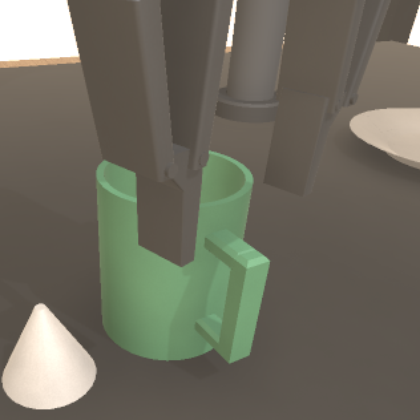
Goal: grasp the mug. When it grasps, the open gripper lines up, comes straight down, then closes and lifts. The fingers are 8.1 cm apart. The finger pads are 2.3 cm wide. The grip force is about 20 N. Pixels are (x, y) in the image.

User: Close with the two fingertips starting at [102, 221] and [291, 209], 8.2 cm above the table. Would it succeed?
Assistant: No.
